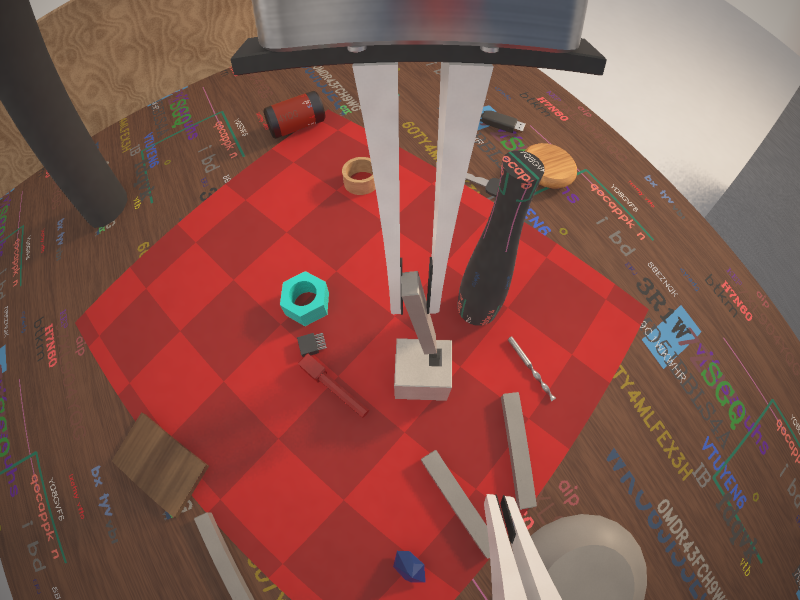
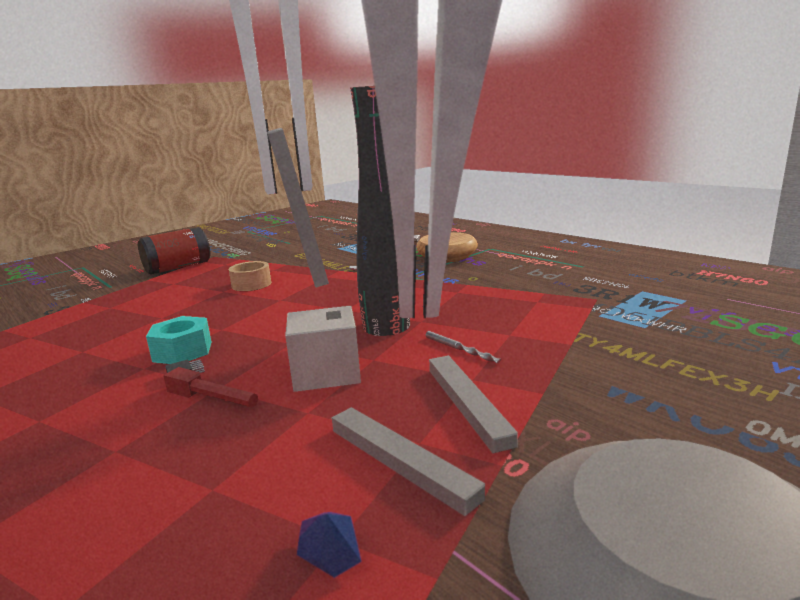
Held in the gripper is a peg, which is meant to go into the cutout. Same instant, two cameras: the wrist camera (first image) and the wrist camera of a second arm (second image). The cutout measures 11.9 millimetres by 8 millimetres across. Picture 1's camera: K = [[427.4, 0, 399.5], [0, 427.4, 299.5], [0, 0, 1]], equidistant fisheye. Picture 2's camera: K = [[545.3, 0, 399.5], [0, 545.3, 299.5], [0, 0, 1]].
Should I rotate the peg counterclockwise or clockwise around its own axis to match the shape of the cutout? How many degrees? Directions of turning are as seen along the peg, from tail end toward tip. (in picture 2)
clockwise, 4 deg

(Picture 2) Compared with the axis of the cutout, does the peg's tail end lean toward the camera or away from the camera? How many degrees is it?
toward, 2 deg

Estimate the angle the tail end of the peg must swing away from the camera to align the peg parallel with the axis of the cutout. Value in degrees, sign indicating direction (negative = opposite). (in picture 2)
2

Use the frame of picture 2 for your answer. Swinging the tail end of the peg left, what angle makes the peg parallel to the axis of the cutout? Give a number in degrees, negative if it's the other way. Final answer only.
-10

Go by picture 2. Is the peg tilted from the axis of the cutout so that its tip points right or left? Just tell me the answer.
right

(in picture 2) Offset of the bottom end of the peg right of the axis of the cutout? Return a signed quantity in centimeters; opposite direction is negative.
-0.44

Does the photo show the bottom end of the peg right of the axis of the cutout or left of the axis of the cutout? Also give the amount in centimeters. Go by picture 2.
left, 0.44 cm
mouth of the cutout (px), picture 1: (435, 357)
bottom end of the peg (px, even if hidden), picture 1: (430, 345)
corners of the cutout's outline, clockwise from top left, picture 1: (429, 348), (441, 348), (441, 366), (428, 366)
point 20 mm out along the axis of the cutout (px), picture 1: (438, 345)
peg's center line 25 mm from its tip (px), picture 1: (425, 329)
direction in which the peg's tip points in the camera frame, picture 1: [0.17, 0.42, 0.89]
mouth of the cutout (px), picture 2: (333, 315)
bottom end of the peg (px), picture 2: (321, 282)
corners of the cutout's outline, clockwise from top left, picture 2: (325, 312), (340, 310), (341, 318), (326, 320)
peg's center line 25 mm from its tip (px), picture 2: (307, 237)
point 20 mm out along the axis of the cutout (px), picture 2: (329, 279)
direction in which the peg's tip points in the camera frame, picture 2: [0.22, 0.89, 0.40]
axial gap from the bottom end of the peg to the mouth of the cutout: 1.86 cm
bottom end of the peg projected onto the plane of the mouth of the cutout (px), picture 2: (325, 315)
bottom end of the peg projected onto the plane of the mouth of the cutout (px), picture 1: (428, 356)
